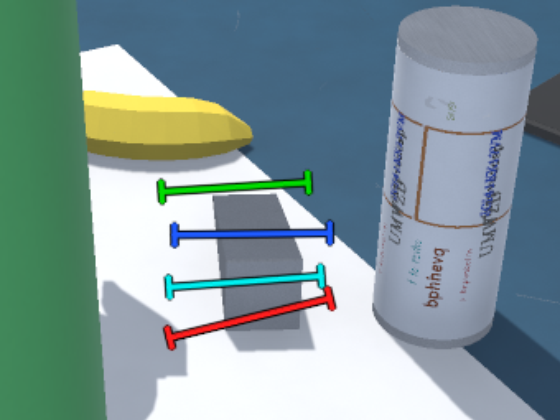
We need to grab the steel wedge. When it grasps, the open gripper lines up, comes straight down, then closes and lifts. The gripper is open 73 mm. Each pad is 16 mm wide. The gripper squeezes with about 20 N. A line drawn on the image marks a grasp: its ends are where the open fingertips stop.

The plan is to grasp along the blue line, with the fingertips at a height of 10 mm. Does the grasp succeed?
Yes
